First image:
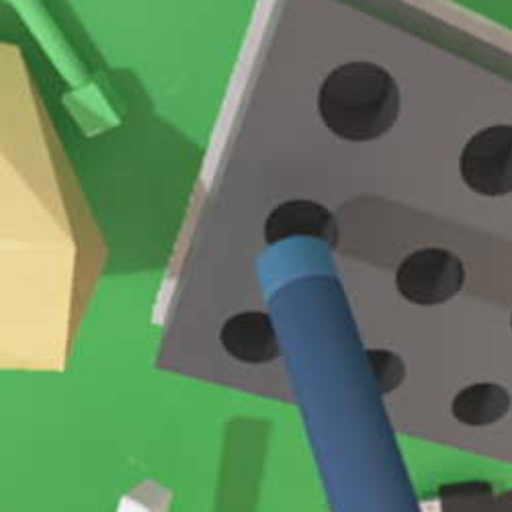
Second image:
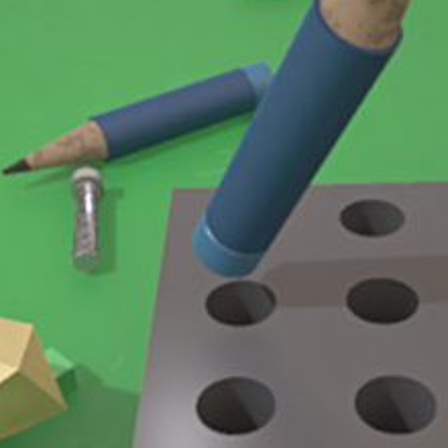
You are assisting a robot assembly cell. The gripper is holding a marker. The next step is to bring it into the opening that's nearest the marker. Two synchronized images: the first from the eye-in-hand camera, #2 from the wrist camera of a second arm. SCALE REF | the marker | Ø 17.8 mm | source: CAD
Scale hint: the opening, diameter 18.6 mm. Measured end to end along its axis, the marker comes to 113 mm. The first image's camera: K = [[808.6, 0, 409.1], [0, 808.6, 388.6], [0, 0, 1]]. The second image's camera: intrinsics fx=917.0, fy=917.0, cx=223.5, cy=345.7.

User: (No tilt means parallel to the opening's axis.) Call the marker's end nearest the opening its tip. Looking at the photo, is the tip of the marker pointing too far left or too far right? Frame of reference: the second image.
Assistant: It's pointing too far left.
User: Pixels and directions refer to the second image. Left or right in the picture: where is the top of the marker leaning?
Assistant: Right
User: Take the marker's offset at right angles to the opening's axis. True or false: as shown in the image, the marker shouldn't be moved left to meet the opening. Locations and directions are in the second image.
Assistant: True
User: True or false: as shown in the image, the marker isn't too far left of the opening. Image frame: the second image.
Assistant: False
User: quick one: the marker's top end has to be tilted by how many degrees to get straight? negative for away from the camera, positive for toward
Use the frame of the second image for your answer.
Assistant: -18°
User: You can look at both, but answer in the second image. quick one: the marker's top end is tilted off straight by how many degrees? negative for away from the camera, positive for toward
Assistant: +18°
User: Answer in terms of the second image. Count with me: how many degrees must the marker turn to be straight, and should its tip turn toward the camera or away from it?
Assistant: 18 degrees, toward the camera.
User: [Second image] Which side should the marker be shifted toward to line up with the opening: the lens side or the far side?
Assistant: the lens side
